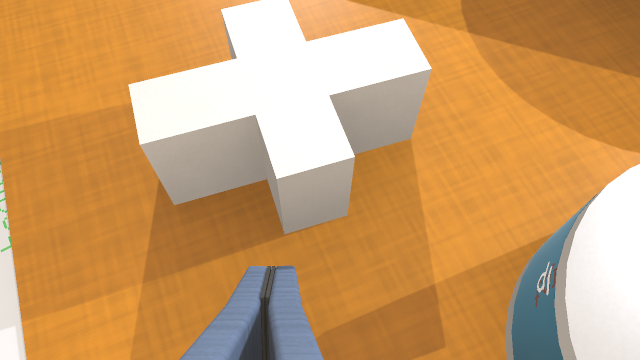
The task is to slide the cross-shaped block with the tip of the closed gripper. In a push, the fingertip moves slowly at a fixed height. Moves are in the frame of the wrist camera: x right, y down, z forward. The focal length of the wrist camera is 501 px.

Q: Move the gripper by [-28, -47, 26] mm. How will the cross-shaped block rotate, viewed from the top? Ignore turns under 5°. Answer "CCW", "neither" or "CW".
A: CW

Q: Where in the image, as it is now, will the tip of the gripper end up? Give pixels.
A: [182, 122]

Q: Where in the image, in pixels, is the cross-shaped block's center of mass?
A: [285, 114]

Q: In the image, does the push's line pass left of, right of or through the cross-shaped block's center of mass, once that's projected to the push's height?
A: Left of it

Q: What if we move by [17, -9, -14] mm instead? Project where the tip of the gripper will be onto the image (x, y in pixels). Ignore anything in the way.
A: [351, 285]
